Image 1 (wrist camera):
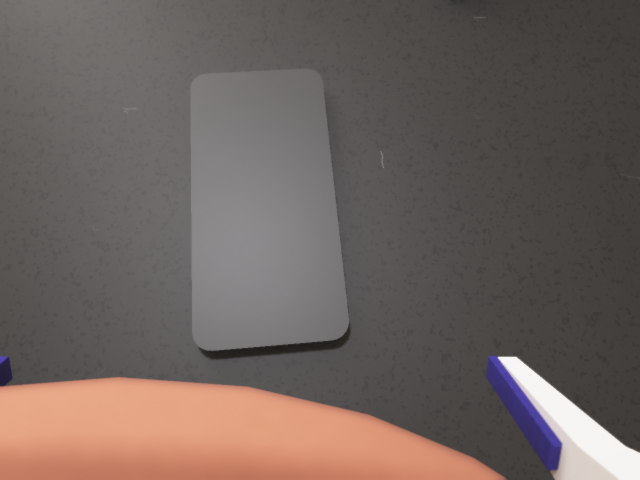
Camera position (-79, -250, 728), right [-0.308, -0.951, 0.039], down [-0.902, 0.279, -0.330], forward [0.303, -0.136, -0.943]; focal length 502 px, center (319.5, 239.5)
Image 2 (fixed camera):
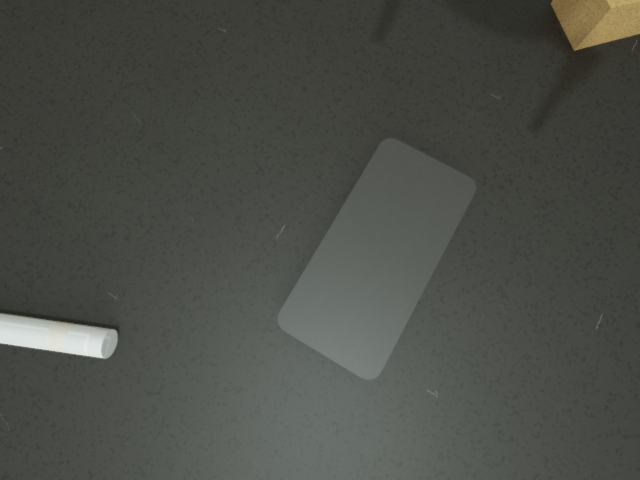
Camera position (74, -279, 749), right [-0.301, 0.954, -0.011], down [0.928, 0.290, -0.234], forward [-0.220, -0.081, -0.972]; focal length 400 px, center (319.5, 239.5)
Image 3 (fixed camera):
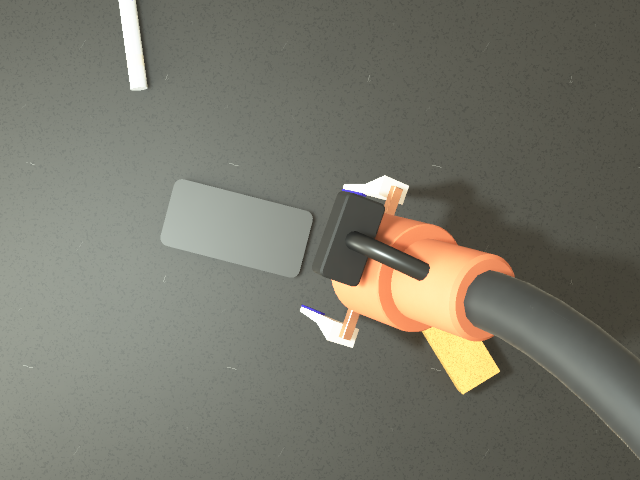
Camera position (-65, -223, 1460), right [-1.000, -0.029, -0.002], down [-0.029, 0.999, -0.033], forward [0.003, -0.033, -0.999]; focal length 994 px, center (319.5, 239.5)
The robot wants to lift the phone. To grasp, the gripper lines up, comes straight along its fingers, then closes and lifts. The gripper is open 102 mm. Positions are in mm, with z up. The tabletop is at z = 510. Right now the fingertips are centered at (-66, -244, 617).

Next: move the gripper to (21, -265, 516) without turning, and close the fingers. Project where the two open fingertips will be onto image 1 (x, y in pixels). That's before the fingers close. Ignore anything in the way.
(154, 185) and (375, 188)

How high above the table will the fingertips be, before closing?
6 mm

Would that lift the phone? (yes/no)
yes

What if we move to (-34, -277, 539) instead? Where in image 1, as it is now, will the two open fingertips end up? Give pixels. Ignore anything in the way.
(200, 277) and (461, 278)

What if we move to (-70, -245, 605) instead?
(47, 385) and (482, 384)

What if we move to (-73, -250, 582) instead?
(108, 395) and (475, 394)

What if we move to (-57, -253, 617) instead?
(50, 310) and (506, 312)

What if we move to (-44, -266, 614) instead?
(104, 246) and (528, 249)

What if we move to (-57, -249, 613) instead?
(39, 320) and (485, 321)

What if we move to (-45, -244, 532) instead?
(124, 331) and (387, 331)
